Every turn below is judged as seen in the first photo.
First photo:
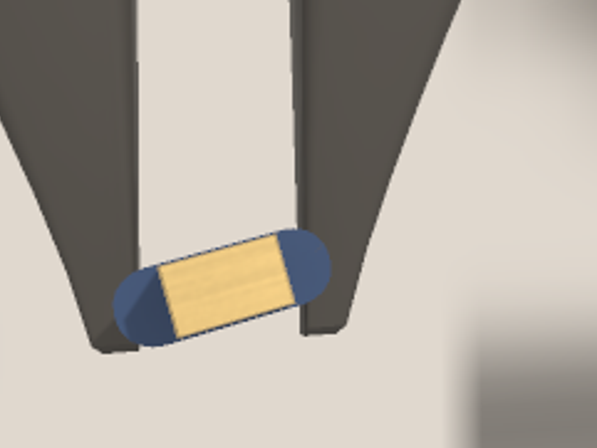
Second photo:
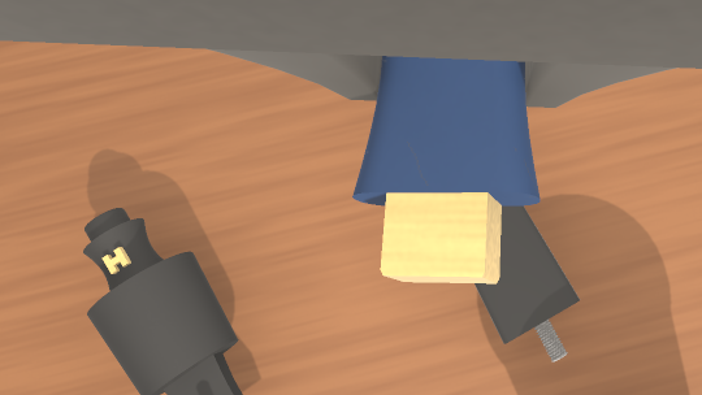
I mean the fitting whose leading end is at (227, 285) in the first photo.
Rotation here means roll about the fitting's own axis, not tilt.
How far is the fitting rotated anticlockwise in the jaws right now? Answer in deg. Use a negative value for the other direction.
+13
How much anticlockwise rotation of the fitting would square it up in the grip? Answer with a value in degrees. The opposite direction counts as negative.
-13
